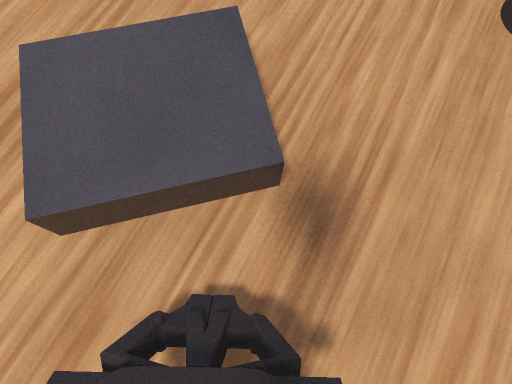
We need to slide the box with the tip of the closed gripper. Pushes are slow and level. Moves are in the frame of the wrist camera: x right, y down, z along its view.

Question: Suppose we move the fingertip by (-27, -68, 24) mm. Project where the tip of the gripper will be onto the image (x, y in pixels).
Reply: (168, 161)

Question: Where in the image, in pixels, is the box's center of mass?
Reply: (152, 116)

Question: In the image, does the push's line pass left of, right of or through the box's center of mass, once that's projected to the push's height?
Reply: Through it

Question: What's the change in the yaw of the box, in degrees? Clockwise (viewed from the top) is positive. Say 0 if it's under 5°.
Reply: 0
